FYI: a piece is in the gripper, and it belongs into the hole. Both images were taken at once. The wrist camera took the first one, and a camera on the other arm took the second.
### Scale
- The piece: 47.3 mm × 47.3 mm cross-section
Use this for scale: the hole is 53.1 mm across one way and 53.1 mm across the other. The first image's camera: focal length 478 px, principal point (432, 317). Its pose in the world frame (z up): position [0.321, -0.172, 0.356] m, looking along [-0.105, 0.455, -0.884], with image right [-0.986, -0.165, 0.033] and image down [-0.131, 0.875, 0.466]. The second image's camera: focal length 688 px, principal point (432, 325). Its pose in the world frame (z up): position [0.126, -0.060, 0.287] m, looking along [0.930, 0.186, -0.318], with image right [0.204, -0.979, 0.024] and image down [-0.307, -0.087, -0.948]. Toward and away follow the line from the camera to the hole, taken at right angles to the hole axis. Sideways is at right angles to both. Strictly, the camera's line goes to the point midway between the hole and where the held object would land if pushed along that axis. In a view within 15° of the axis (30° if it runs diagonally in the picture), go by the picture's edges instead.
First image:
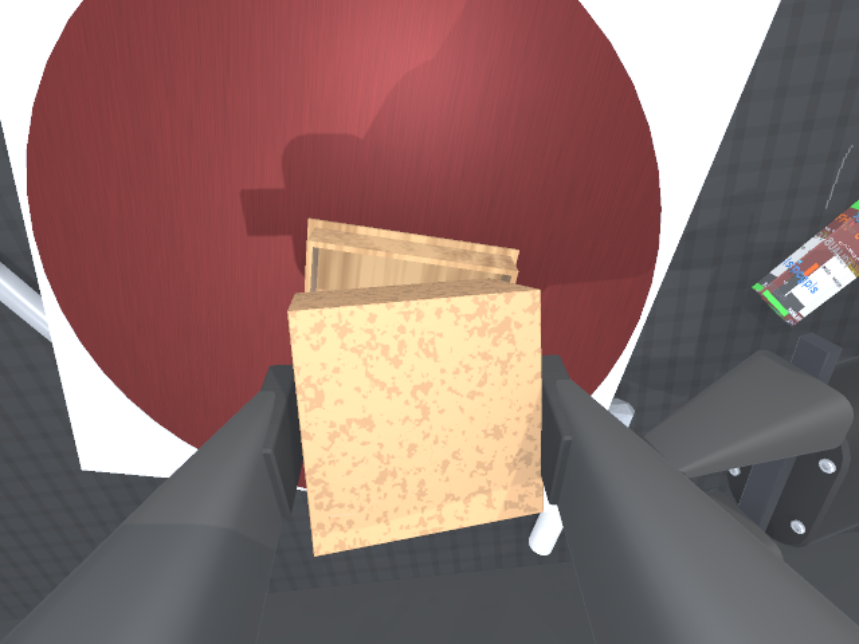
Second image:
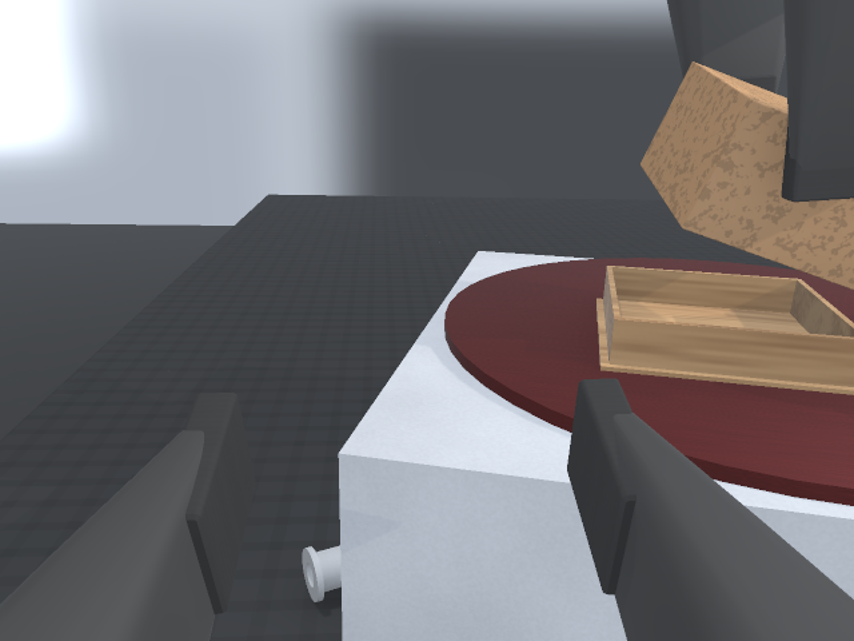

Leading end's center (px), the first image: (402, 379)
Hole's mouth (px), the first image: (400, 346)
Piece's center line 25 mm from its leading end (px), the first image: (423, 414)
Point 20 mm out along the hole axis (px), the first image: (398, 388)
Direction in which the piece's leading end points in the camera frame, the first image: [-0.23, -0.16, 0.96]
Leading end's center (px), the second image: (742, 223)
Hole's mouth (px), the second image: (718, 296)
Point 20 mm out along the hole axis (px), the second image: (730, 222)
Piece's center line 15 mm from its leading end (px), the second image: (775, 169)
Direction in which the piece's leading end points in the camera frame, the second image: [-0.32, 0.81, 0.49]
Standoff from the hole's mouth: 20 mm
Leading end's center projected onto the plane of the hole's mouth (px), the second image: (729, 298)
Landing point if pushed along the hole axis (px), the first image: (404, 338)
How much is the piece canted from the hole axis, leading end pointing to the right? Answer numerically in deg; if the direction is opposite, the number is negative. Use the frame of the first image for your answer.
-10
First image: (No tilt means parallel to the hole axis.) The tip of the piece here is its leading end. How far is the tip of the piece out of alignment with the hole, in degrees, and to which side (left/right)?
10 degrees, left
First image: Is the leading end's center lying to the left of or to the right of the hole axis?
Right
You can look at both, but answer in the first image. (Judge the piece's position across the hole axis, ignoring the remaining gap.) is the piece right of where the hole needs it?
yes
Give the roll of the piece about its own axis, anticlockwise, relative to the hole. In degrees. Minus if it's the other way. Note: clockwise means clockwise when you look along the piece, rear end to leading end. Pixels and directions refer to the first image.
10
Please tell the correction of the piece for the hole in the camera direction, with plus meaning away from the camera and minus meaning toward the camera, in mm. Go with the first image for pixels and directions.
+3 mm
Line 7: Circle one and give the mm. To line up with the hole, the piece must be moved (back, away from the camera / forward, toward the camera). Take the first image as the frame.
Back, away from the camera, 3 mm
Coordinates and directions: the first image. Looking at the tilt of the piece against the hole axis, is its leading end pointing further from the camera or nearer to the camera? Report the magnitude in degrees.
Further, 19°
